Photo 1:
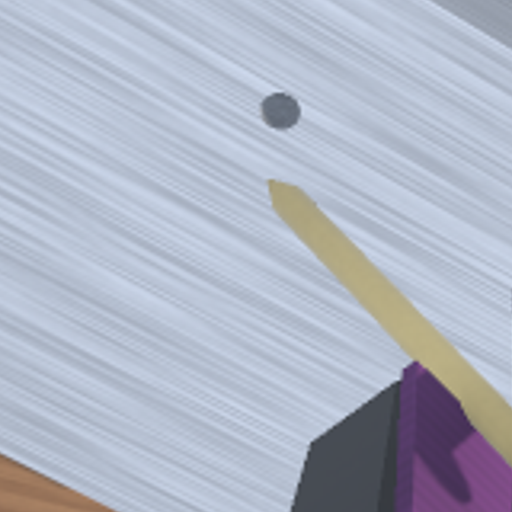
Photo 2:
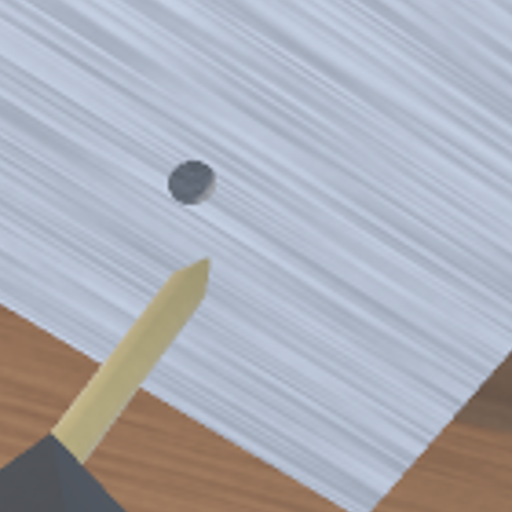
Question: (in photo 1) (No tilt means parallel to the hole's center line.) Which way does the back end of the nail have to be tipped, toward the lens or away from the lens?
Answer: Away from the lens
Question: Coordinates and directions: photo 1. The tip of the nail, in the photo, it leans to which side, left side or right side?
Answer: left
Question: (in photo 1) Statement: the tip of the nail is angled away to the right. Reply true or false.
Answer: false
